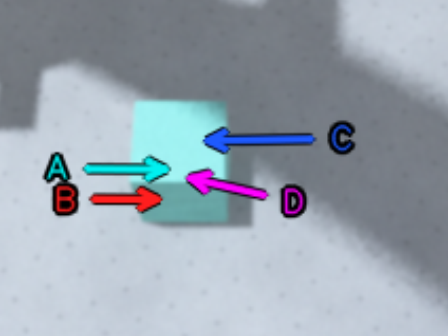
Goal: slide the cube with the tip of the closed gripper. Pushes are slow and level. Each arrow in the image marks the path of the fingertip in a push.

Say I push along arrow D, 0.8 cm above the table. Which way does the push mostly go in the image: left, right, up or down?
left

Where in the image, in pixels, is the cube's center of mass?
(182, 163)

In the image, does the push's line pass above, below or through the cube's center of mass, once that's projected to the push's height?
Through it

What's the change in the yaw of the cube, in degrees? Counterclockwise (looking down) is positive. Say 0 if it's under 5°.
0
